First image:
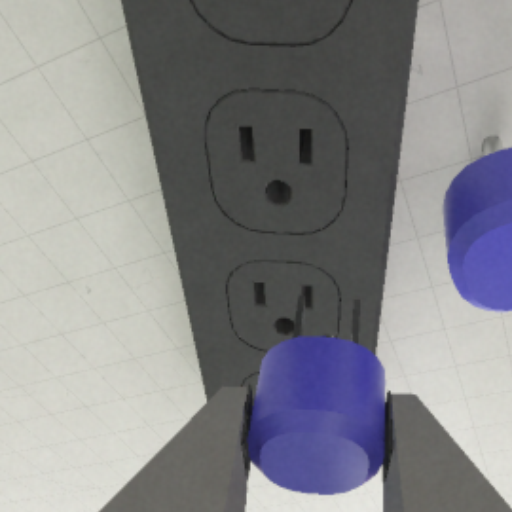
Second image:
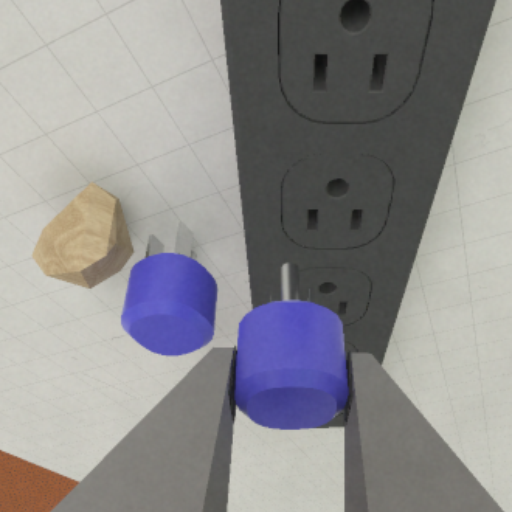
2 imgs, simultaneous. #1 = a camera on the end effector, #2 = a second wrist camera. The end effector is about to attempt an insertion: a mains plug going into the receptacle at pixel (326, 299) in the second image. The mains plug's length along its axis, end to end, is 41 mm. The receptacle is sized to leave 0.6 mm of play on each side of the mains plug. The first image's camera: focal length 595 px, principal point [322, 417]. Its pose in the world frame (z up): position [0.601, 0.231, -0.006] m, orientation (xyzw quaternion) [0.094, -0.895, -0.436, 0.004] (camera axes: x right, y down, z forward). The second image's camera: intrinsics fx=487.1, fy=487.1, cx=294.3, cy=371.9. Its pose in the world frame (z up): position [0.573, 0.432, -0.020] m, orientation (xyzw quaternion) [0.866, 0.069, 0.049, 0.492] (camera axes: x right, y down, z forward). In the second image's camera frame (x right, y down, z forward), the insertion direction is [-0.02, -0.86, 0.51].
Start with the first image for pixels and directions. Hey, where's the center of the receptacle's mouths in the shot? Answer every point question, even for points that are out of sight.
[277, 168]
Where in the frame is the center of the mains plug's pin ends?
[328, 322]
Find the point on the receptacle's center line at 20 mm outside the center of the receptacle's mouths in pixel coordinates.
[264, 221]
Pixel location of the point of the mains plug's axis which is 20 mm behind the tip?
[322, 386]
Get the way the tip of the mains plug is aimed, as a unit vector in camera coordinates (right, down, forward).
[0.08, -0.79, 0.61]
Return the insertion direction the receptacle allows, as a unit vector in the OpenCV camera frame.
[0.07, -0.78, 0.62]
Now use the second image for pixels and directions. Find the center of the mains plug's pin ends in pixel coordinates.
[289, 282]
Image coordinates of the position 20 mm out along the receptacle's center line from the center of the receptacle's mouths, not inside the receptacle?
[329, 347]
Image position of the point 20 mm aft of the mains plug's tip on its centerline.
[290, 339]
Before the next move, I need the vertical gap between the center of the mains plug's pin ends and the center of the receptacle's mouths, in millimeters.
17.0
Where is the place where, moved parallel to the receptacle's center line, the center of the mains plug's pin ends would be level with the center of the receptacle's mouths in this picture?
[289, 239]
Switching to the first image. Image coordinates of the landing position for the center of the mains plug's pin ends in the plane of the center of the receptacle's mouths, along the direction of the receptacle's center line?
[332, 277]
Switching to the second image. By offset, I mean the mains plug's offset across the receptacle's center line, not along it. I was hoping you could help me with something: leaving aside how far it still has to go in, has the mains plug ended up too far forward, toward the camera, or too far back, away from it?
forward
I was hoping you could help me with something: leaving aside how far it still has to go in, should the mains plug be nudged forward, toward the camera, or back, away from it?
back
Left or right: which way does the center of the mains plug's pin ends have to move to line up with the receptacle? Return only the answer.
Right
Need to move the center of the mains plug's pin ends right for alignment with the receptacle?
Yes
